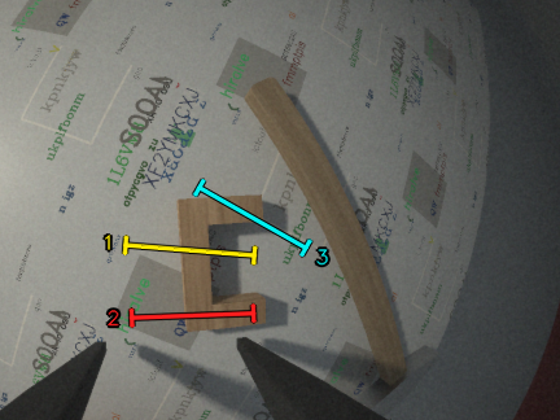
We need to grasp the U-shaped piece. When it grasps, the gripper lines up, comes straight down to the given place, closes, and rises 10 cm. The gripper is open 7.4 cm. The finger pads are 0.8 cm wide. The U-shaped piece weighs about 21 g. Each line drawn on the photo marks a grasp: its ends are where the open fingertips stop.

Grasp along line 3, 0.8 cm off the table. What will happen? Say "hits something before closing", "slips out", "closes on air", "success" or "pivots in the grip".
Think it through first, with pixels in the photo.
Open fingertips: (199, 187) and (305, 247)
Way in: clear.
The fingers overlap it by 0.9 cm from their tips.
They meet a corner or a slope.
That's too steep for friction to hold.
Answer: slips out
